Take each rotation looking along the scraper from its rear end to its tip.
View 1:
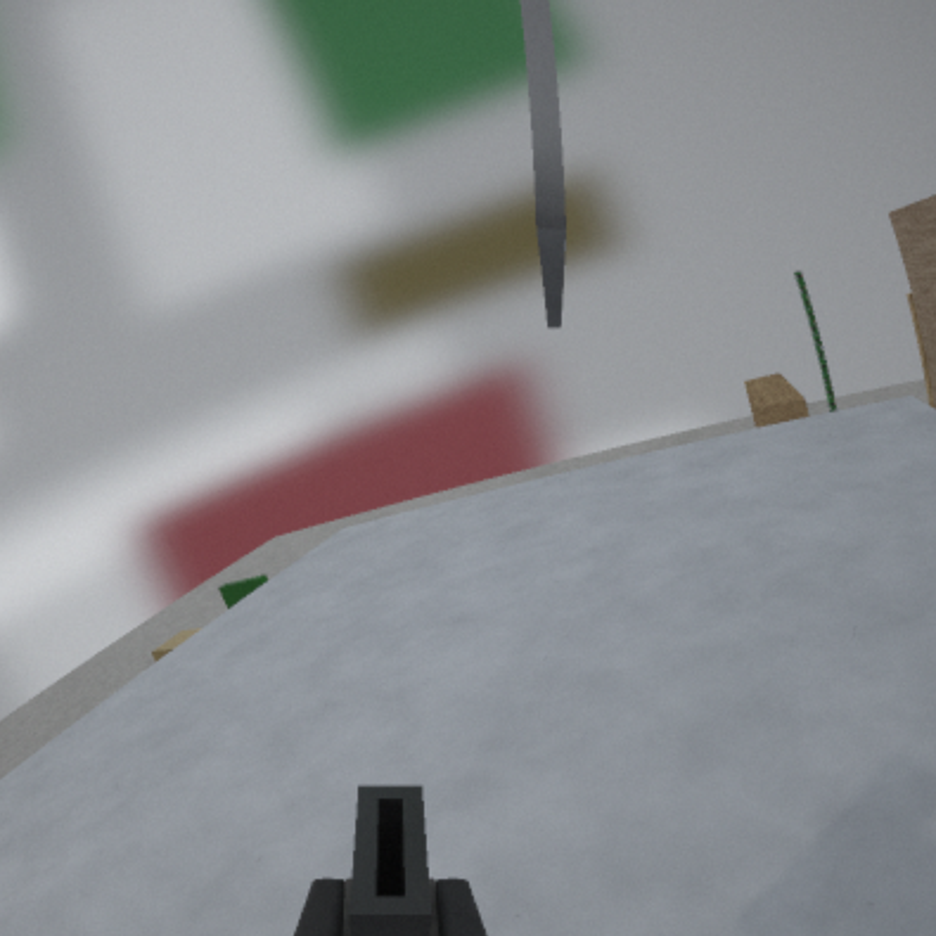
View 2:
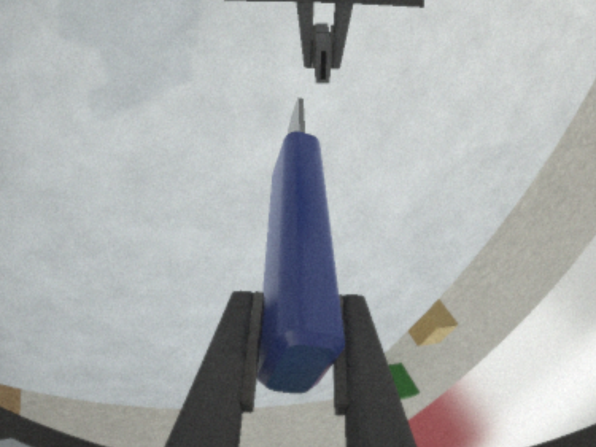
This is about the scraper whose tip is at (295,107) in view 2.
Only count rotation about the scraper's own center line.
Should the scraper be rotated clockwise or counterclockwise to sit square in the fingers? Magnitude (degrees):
16 degrees counterclockwise

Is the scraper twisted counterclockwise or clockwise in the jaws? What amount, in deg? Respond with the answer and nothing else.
16 degrees clockwise
